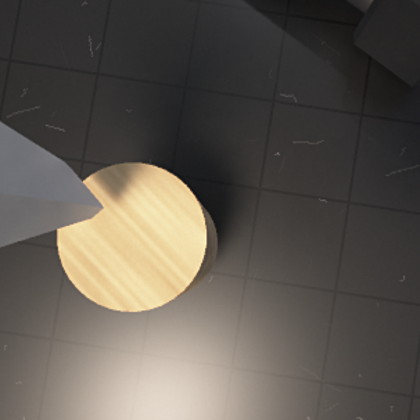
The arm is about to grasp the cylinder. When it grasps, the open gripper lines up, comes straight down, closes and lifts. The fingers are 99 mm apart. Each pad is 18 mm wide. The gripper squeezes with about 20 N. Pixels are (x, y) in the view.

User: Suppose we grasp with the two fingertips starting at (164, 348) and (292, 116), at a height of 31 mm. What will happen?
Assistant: It slips out as the fingers close.
